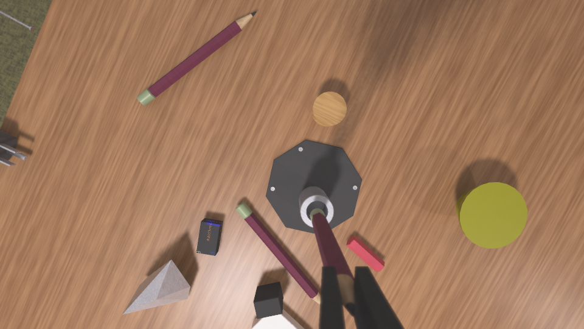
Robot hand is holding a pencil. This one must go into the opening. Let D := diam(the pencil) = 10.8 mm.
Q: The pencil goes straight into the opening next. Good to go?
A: Yes. It's lined up and straight, so slide it straight in.
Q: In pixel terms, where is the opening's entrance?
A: (317, 211)
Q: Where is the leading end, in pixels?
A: (317, 215)
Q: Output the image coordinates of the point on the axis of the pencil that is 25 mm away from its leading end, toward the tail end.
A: (320, 224)
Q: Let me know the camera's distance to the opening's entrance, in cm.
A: 24.7 cm
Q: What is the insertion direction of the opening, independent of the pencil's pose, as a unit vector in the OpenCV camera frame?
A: [0.00, -0.08, 1.00]
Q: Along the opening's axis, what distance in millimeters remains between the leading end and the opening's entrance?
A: Hard to tell from nearly end-on: about 0 to 23 mm. A look from the side would help.
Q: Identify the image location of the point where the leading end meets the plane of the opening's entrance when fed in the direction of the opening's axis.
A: (315, 211)
